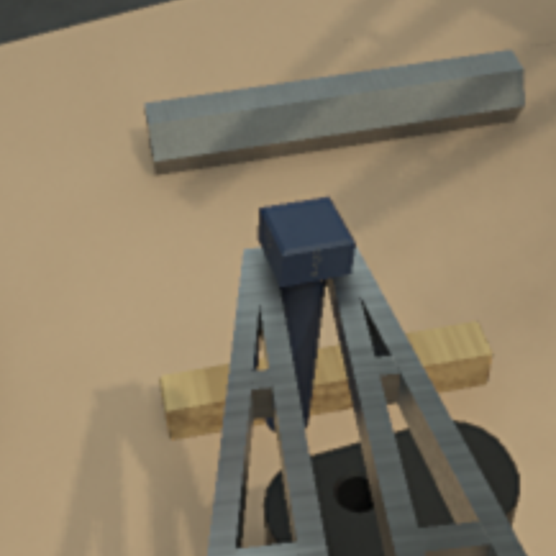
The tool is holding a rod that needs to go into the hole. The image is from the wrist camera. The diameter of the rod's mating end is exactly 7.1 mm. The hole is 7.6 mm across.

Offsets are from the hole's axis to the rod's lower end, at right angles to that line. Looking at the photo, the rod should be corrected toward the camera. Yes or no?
No
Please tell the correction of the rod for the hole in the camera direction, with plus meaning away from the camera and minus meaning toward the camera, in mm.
+1.0 mm
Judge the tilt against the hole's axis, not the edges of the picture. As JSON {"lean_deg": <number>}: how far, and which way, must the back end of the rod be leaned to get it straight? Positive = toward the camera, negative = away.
{"lean_deg": 2}
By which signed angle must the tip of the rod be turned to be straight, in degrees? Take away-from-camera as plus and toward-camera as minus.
+2°
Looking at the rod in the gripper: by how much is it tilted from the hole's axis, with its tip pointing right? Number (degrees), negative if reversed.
-5
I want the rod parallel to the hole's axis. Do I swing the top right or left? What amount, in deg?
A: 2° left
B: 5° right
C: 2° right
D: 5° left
D
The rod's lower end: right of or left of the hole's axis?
left
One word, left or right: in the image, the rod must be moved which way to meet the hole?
right
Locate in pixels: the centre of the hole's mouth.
(358, 491)
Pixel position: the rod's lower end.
(287, 419)
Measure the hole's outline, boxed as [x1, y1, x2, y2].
[337, 474, 380, 509]
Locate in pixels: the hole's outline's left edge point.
(337, 491)
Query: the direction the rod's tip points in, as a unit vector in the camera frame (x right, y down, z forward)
[-0.04, 0.67, 0.74]
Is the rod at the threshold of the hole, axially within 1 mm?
no
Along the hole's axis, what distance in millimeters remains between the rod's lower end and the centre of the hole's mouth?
21.4 mm
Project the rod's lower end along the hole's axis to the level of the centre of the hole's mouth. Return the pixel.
(289, 495)
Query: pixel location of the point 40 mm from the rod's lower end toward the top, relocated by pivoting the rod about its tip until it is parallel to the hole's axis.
(281, 230)
